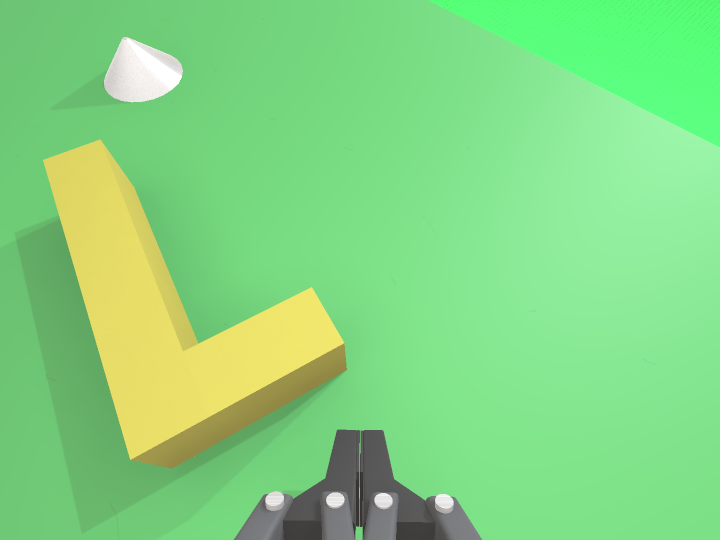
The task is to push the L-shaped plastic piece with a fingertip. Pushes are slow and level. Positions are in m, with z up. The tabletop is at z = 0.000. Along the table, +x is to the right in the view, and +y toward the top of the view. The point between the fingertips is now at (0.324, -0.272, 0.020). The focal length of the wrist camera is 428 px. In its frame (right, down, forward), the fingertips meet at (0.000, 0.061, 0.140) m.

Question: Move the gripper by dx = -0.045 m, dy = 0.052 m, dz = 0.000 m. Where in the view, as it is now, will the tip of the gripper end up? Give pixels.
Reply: (242, 309)

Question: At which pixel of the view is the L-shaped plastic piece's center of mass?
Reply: (166, 305)

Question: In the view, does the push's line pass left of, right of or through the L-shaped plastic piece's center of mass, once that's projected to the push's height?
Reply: Right of it

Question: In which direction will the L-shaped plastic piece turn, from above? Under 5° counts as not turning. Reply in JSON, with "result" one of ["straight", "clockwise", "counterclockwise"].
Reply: {"result": "counterclockwise"}

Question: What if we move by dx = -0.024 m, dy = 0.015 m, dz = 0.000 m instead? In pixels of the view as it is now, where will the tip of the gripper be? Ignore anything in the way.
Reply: (289, 409)
